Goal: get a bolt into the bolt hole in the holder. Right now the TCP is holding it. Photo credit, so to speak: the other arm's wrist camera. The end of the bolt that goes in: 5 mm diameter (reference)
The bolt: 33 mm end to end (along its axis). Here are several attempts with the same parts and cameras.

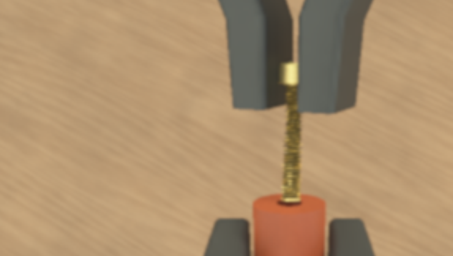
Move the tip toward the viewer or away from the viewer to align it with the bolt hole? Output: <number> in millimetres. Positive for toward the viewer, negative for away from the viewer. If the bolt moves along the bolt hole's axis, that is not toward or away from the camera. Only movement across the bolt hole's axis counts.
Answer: 1
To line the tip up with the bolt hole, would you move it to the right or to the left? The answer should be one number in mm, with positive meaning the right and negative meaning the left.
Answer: 0
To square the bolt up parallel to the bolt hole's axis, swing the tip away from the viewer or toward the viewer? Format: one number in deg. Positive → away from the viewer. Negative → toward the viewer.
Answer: 7
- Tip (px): (290, 199)
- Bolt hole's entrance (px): (289, 202)
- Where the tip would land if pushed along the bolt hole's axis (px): (290, 201)
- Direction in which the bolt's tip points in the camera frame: [-0.04, 0.99, 0.12]

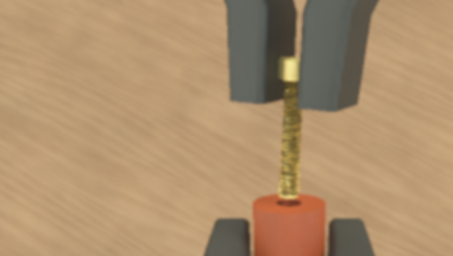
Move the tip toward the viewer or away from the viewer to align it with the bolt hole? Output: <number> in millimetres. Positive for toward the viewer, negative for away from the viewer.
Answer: 0
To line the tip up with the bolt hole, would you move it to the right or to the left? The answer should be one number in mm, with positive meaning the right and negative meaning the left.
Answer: 0
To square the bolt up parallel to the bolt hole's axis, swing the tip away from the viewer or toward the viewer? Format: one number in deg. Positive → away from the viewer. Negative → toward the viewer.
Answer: -1
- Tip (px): (288, 195)
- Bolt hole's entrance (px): (289, 202)
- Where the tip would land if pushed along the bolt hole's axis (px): (288, 203)
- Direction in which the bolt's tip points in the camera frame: [-0.05, 0.96, 0.27]

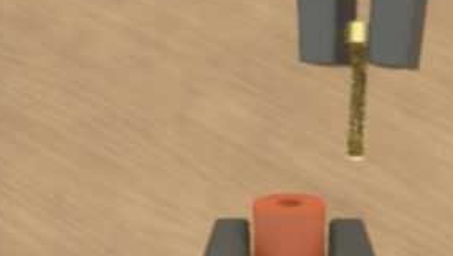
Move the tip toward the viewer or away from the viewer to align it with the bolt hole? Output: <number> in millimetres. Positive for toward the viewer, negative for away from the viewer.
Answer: 4
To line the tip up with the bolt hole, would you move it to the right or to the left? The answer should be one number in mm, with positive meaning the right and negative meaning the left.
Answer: -16
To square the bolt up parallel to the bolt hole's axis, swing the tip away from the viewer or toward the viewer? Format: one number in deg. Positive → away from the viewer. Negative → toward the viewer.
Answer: 5
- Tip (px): (355, 158)
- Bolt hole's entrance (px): (289, 202)
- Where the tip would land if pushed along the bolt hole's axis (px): (353, 199)
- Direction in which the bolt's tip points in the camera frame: [-0.04, 0.99, 0.16]

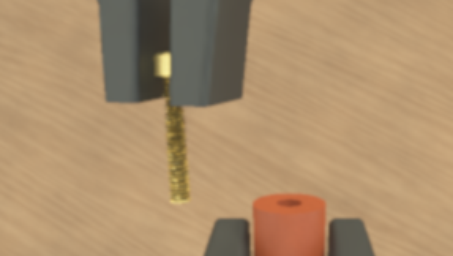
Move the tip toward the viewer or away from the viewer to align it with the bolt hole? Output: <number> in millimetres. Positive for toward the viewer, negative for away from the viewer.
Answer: -9
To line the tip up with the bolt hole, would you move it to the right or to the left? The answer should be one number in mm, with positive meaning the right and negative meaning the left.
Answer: 25
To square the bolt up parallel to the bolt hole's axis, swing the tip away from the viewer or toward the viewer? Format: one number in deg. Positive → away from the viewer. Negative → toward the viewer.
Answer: 3
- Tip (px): (180, 201)
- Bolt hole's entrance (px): (289, 202)
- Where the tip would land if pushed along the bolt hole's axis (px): (181, 216)
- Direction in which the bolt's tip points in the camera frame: [0.04, 0.98, 0.19]

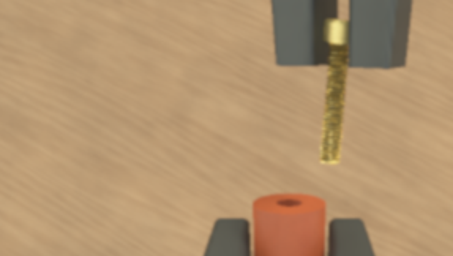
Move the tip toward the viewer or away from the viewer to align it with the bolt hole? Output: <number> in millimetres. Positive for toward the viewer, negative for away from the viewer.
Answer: -1
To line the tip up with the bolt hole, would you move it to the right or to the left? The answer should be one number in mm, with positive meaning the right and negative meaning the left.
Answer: -9
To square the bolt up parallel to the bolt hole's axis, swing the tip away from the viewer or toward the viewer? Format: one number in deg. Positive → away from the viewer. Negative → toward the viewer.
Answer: -5
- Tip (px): (329, 161)
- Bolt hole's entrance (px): (289, 202)
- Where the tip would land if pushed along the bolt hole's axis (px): (328, 204)
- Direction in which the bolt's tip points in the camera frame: [-0.07, 0.94, 0.34]

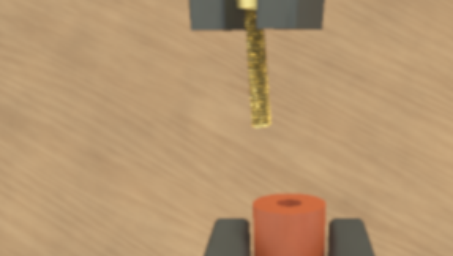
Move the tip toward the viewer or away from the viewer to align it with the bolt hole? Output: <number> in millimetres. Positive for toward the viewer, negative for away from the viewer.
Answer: 2
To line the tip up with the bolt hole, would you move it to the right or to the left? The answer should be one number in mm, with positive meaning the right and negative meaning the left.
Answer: 7
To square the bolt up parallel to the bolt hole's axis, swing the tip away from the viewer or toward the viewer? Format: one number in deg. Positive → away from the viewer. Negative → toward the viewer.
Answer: -7
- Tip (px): (261, 124)
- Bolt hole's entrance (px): (289, 202)
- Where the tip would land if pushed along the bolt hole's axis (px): (262, 201)
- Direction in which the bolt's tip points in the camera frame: [0.05, 0.93, 0.36]

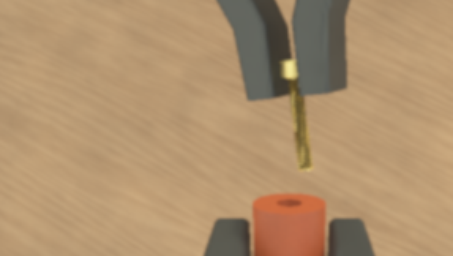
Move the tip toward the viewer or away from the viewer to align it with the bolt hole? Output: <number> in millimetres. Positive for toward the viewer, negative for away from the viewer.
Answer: 35
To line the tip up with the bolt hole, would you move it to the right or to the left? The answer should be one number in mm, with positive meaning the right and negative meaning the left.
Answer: -4
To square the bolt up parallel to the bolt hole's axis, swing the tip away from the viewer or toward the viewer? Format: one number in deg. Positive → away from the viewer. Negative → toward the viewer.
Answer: 2
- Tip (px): (305, 169)
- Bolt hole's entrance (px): (289, 202)
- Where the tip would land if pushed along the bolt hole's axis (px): (305, 170)
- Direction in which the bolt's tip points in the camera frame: [0.12, 0.97, 0.21]

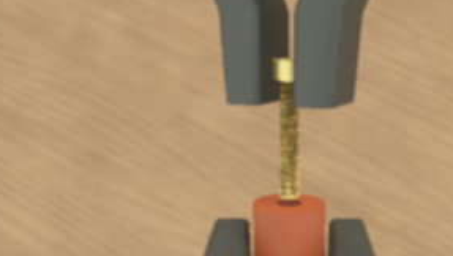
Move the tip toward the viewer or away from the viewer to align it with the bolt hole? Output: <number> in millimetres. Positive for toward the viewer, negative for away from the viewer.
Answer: 0
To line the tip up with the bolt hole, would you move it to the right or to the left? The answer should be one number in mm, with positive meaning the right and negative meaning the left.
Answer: 0
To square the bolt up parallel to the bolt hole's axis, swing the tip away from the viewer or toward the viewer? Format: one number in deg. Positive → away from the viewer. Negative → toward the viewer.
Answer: 0
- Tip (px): (289, 196)
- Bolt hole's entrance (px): (289, 202)
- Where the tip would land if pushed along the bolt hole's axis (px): (289, 202)
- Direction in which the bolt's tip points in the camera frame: [0.00, 0.97, 0.25]
